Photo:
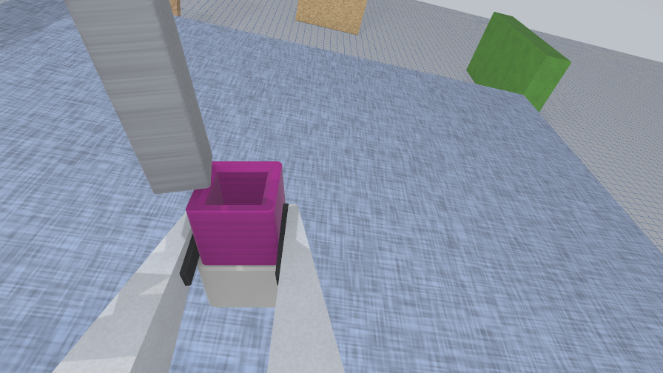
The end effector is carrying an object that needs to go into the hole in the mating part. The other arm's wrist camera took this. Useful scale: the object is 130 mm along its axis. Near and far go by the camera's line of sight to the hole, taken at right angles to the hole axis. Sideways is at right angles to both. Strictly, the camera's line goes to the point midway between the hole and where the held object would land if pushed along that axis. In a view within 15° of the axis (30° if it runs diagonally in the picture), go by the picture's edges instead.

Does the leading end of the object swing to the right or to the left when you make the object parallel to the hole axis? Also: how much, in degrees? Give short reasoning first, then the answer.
Leading end at (184, 172)
30 mm back along its center line: (148, 74)
If it were straight, that would be at (154, 68)
The difference has a component of 5.9 px to the left
At about 4.67 px/mm, that's 5.9 / 4.67 = 1.3 mm
Its back end leans asin(1.3 / 30) = 2° that way, so its leading end points to the right
Final answer: 2° left
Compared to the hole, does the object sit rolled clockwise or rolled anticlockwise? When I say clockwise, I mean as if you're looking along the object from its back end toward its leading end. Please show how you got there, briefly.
Across its leading end, its midline runs from (156, 175) to (211, 169)
Matched to the hole, that would run from (157, 172) to (210, 172)
So it's rolled about 10° anticlockwise
Final answer: anticlockwise
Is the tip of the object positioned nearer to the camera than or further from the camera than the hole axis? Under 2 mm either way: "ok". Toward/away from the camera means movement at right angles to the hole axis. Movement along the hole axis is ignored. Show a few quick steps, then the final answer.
Leading end at (184, 172), hole at (237, 183)
Gap along the axis ≈ 2.5 mm
Pushed straight in, it lands at (186, 179)
Its miss has a component of 14.8 px further from the camera
Scale that way ≈ 2.05 px/mm
Offset = 14.8 / 2.05 = 7.2 mm
Final answer: further
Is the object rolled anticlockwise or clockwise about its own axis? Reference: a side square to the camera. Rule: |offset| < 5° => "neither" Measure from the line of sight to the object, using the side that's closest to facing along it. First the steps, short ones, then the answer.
Across its leading end, its midline runs from (156, 175) to (211, 169)
Square to the camera, that would run from (156, 180) to (210, 164)
So it's rolled about 17° clockwise
Final answer: clockwise
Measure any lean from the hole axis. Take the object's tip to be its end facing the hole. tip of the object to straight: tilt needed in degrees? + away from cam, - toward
-6°
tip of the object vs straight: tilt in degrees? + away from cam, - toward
+6°
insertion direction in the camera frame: [0.00, 0.79, 0.62]
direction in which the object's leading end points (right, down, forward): [0.00, 0.71, 0.71]
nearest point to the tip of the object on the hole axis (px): (235, 176)
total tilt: 7°
